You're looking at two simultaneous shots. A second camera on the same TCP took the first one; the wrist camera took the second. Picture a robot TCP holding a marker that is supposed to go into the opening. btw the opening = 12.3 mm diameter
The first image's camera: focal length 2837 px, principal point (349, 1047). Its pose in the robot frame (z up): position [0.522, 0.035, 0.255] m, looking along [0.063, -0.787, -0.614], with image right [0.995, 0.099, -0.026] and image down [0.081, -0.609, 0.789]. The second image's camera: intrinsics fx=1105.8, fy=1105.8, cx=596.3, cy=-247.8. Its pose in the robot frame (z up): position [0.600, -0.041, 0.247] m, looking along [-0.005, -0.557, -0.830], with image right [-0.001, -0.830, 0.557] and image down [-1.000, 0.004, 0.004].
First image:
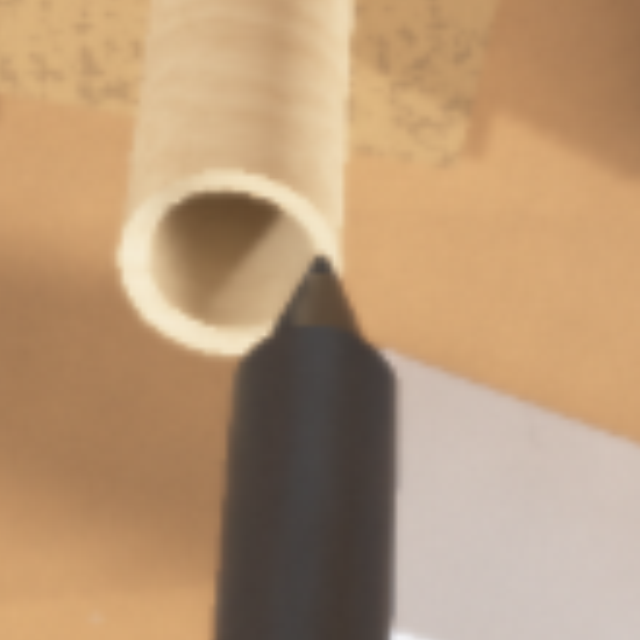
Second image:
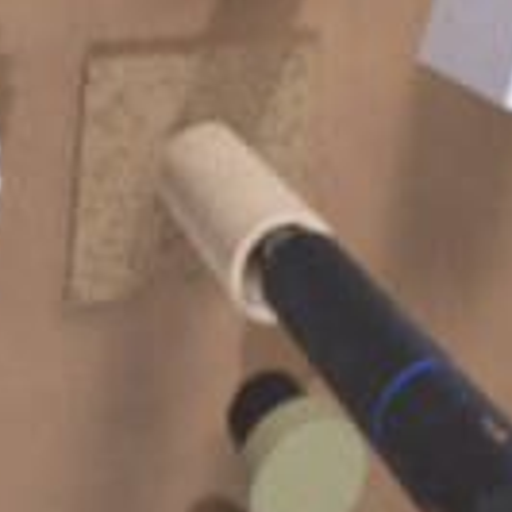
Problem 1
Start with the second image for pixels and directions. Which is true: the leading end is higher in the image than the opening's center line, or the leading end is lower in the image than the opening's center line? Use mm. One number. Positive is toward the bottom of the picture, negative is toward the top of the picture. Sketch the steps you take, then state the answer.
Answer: Leading end at (268, 234), opening at (283, 266)
Gap along the axis ≈ 2.5 mm
Pushed straight in, it lands at (263, 228)
Its miss has a component of 43.5 px toward the top of the picture
Scale that way ≈ 6.63 px/mm
Offset = 43.5 / 6.63 = 6.6 mm
Final answer: -6.6
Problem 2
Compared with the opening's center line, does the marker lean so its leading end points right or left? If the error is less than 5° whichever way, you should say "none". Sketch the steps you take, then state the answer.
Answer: Leading end at (268, 234)
50 mm back along its center line: (409, 399)
If it were straight, that would be at (409, 399)
The difference has a component of 0.0 px right
At about 8.89 px/mm, that's 0.0 / 8.89 = 0.0 mm
Its rear end leans asin(0.0 / 50) = 0° that way
Final answer: none
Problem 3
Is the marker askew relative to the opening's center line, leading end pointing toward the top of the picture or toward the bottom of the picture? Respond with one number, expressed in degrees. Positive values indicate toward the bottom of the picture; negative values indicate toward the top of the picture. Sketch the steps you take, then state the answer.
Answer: Leading end at (268, 234)
50 mm back along its center line: (409, 399)
If it were straight, that would be at (409, 399)
The difference has a component of 0.0 px toward the top of the picture
At about 9.04 px/mm, that's 0.0 / 9.04 = 0.0 mm
Its rear end leans asin(0.0 / 50) = 0° that way
Final answer: 0
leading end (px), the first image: (321, 260)
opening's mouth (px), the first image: (230, 265)
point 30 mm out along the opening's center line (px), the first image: (206, 543)
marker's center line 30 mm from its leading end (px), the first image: (307, 543)
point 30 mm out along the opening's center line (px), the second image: (358, 357)
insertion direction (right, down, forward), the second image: [-0.56, 0.00, 0.83]
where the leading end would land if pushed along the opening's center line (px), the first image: (323, 239)
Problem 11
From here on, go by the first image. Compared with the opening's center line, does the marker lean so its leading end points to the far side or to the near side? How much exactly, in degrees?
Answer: 0°
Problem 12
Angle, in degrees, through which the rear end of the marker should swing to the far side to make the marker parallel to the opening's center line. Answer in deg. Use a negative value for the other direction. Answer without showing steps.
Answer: 0
